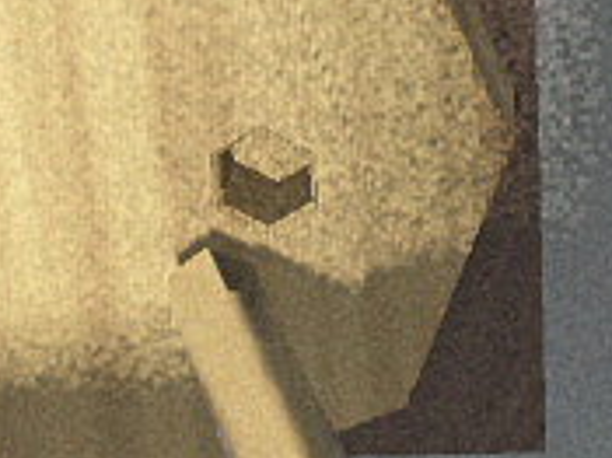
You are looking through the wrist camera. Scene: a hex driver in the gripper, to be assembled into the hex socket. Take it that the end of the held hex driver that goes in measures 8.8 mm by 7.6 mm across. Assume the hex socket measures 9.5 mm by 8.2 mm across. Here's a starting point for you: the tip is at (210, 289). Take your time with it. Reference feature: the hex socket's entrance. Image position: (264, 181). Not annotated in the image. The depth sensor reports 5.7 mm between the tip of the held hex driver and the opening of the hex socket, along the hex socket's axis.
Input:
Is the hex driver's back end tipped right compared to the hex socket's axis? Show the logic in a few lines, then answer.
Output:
Tip at (210, 289)
20 mm back along its center line: (256, 390)
If it were straight, that would be at (183, 398)
The difference has a component of 68.8 px right
At about 12.13 px/mm, that's 68.8 / 12.13 = 5.7 mm
Its back end leans asin(5.7 / 20) = 17° that way, so its tip points left
Answer: yes
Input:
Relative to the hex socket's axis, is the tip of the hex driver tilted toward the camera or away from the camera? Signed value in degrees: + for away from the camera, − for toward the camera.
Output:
5
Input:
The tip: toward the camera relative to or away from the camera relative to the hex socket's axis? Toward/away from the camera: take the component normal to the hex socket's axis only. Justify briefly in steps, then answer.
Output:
Tip at (210, 289), hex socket at (264, 181)
Gap along the axis ≈ 5.7 mm
Pushed straight in, it lands at (217, 261)
Its miss has a component of 88.8 px away from the camera
Scale that way ≈ 9.88 px/mm
Offset = 88.8 / 9.88 = 9.0 mm
Answer: away
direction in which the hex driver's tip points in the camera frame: [-0.30, -0.50, 0.81]
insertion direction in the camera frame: [0.00, -0.54, 0.84]
